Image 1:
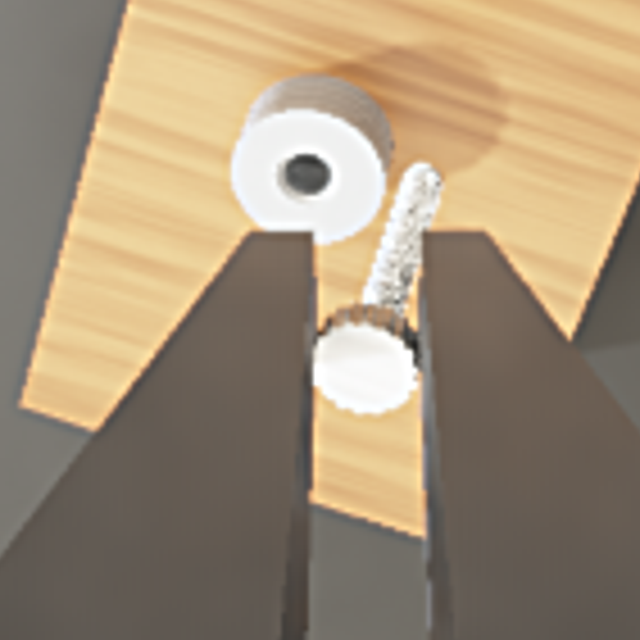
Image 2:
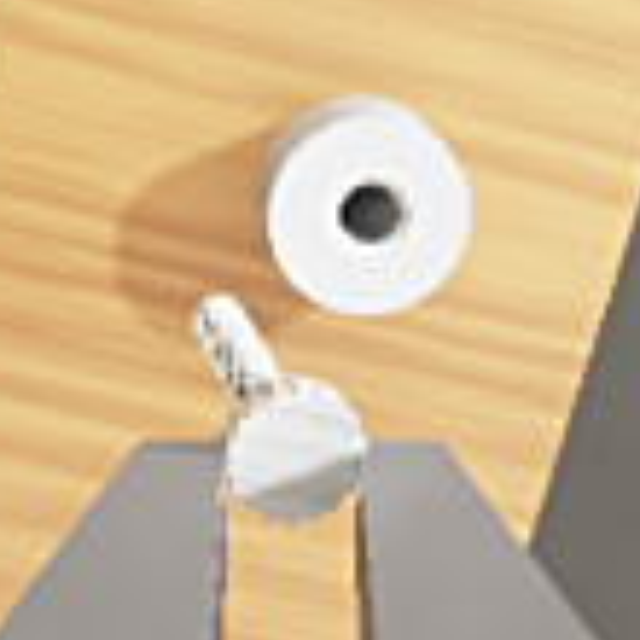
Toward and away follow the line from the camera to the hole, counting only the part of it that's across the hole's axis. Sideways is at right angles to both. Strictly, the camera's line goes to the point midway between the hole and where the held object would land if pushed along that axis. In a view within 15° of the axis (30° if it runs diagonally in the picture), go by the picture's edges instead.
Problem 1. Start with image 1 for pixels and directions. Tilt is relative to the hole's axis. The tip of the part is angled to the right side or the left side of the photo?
It is angled to the right side.
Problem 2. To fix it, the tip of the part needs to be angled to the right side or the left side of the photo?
It needs to be angled to the left side.
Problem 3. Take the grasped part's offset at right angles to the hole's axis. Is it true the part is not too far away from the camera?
Yes
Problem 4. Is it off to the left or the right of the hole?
right
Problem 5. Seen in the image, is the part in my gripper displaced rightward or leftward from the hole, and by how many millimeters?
Rightward, 8.9 mm
